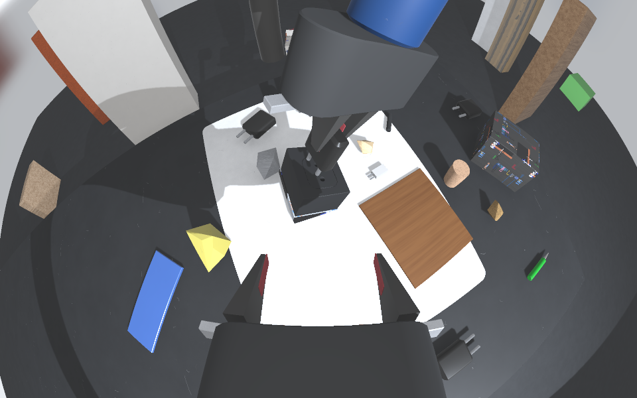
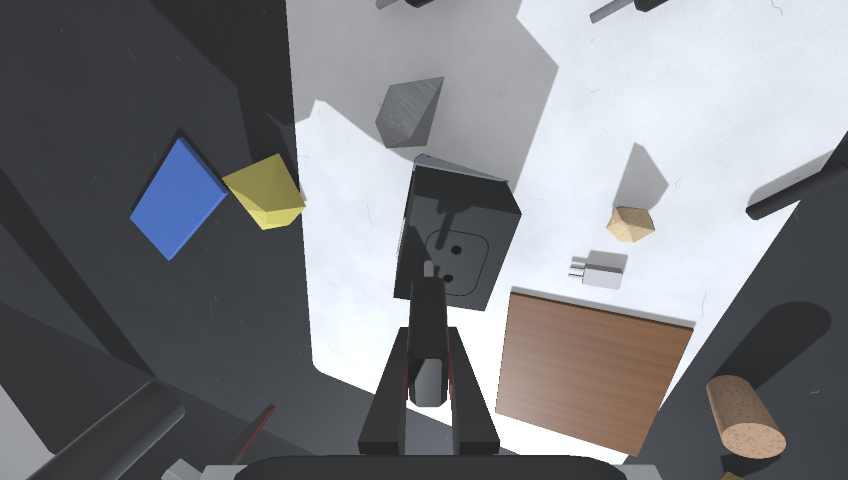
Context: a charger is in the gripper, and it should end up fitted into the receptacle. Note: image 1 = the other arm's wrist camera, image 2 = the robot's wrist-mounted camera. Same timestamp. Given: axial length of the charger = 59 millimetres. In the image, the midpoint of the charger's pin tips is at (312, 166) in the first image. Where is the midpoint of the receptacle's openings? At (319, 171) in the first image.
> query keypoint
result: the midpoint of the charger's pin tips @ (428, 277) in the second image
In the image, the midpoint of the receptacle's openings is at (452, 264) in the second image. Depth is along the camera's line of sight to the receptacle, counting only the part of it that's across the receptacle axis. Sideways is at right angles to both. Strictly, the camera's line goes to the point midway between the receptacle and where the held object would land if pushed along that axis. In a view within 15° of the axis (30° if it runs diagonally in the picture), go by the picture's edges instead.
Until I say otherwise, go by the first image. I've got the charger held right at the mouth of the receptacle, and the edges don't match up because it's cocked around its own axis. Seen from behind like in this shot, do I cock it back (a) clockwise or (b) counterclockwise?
a
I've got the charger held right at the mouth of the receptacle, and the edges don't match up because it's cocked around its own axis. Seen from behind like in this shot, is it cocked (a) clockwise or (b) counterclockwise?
b
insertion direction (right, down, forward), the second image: [0.00, -0.53, 0.85]
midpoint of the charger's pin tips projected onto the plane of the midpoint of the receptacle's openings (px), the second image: (428, 262)
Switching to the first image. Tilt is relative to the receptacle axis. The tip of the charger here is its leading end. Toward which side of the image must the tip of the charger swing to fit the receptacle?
Right
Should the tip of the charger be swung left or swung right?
It should be swung right.
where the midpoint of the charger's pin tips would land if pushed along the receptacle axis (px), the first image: (309, 173)
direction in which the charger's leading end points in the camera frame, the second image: [0.02, -0.58, 0.82]
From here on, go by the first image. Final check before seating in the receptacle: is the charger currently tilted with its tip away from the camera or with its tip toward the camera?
It is tilted with its tip 3° away from the camera.
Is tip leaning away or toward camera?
away
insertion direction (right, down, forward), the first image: [-0.29, 0.48, 0.83]
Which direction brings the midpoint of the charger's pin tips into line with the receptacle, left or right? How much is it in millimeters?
right, 9 mm
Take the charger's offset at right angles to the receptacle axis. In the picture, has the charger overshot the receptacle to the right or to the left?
It has overshot to the left.
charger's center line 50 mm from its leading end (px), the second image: (428, 363)
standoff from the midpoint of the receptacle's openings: 13 mm
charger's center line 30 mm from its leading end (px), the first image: (322, 148)
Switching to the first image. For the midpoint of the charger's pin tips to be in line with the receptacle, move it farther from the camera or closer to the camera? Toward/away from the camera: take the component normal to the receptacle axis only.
farther
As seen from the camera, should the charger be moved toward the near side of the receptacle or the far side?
far
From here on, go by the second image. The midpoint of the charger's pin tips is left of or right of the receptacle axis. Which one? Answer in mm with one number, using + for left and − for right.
13
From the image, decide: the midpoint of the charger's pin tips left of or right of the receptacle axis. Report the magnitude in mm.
left, 13 mm
